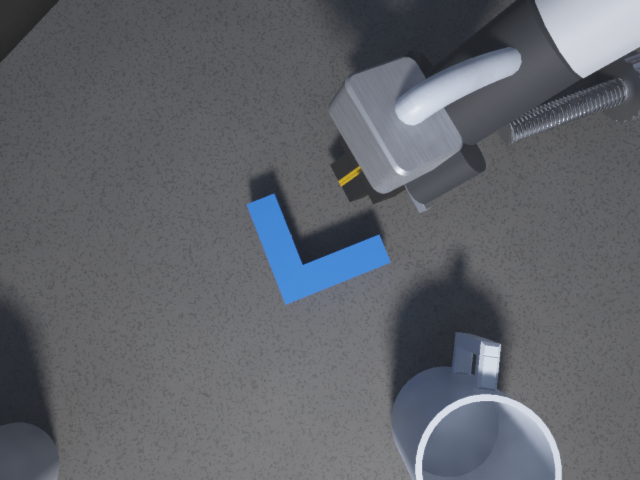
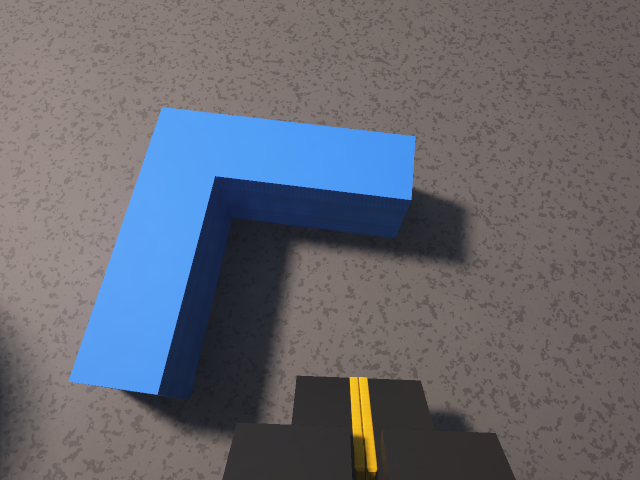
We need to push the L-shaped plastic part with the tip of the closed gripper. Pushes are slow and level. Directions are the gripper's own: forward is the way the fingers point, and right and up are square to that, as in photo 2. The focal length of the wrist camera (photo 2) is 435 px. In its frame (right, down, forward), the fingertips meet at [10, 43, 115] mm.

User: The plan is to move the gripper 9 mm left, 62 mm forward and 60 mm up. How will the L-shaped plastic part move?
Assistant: It slides, and turns counterclockwise by about 25° (seen from above).
